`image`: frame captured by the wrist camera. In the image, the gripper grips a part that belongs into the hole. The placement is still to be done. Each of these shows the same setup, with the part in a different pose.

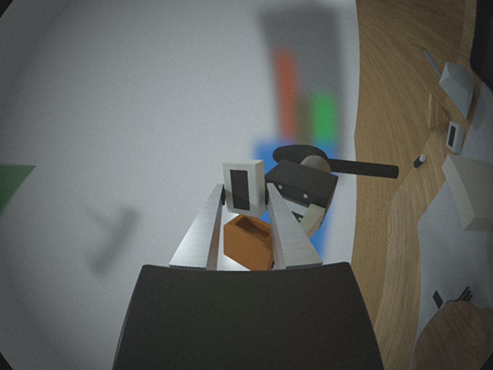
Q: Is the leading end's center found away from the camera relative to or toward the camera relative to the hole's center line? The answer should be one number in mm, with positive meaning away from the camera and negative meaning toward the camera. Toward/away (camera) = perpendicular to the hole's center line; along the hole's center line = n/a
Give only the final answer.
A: 2.5

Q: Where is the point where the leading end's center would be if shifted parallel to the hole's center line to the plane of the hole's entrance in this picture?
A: [245, 223]

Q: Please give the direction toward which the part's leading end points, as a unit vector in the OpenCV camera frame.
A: [0.06, 0.95, 0.32]

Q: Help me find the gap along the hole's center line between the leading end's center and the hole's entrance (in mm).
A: 13.8 mm

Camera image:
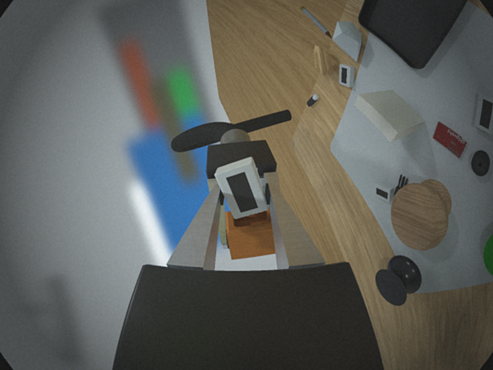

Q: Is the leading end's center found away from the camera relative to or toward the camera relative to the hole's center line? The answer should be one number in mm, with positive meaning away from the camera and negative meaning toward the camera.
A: 0.0

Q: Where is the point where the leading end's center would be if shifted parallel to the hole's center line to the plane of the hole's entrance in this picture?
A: [251, 217]

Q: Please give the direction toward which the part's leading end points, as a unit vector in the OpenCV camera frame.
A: [0.33, 0.86, 0.39]

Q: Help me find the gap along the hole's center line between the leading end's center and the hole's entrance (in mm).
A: 9.2 mm
